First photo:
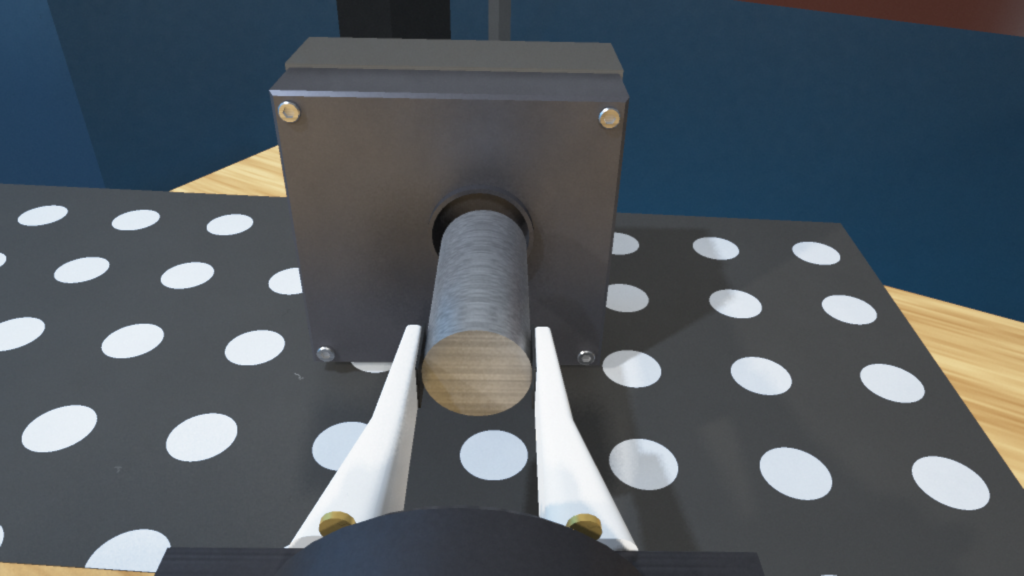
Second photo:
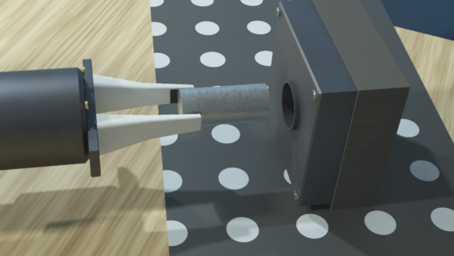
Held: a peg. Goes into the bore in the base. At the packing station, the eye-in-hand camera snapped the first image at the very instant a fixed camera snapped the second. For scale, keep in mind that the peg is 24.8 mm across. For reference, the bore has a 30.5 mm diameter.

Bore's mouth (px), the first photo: (480, 237)
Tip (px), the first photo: (483, 248)
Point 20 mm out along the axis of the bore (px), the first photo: (478, 270)
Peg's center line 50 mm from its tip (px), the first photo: (478, 355)
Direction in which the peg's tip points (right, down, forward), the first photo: [-0.01, -0.54, 0.84]
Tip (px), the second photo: (265, 102)
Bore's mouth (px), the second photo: (287, 105)
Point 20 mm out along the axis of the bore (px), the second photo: (258, 107)
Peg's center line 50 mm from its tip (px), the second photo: (190, 107)
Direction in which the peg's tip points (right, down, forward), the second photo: [0.98, -0.08, 0.18]
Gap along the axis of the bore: 16 mm
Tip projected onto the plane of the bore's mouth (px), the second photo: (289, 100)
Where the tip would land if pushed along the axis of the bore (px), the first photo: (485, 221)
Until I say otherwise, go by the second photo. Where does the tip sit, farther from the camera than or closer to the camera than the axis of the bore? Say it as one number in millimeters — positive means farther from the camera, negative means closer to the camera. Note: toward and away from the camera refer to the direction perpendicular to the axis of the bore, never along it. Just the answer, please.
-5
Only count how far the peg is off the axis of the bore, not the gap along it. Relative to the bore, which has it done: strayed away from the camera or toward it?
toward
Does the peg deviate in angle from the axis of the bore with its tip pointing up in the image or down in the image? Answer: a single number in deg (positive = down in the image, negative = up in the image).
0
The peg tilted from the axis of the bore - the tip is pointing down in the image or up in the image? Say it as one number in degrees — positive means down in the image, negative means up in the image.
0
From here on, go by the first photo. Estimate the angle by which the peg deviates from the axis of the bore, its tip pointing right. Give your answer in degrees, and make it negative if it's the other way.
0
